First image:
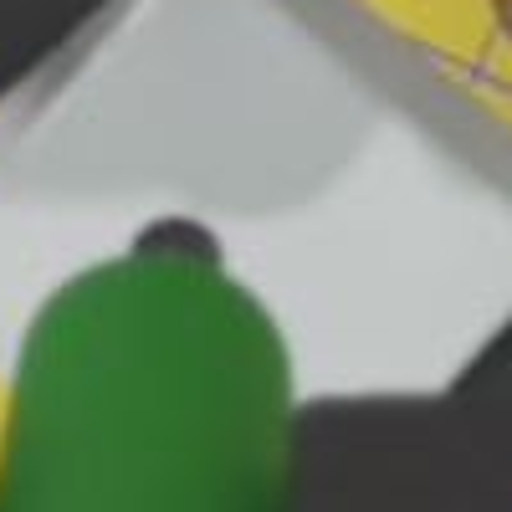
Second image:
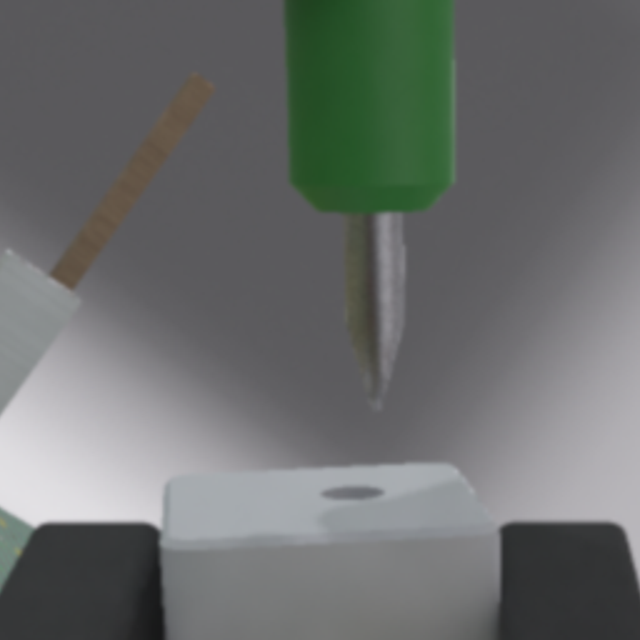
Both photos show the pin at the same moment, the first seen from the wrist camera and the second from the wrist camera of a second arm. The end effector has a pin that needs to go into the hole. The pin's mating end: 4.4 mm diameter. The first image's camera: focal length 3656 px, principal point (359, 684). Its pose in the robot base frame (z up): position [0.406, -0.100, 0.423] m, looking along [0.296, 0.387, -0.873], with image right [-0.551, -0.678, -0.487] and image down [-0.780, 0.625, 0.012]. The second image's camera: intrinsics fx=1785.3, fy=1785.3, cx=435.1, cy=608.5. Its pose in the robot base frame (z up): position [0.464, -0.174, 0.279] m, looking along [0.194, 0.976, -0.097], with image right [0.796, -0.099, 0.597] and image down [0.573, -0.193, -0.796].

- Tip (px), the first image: (170, 256)
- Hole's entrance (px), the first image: (175, 263)
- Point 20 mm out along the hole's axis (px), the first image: (165, 412)
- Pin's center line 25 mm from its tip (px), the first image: (145, 456)
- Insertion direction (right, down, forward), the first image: [-0.02, -0.44, 0.90]
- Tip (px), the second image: (376, 409)
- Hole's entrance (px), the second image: (352, 493)
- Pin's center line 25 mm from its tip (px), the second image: (370, 66)
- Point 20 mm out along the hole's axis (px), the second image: (344, 232)
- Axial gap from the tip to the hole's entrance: 0.7 cm
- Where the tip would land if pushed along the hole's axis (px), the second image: (379, 497)
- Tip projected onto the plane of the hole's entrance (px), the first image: (173, 210)

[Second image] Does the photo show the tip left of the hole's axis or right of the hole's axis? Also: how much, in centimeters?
Right, 0.2 cm

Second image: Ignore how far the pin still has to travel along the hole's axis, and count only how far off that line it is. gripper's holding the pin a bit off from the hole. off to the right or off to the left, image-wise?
to the right

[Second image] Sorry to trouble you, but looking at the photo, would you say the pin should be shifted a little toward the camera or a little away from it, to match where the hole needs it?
away

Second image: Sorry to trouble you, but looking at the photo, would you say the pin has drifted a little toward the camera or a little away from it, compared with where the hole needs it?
toward

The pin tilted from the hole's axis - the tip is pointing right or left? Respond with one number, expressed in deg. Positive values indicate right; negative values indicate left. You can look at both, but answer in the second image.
-1
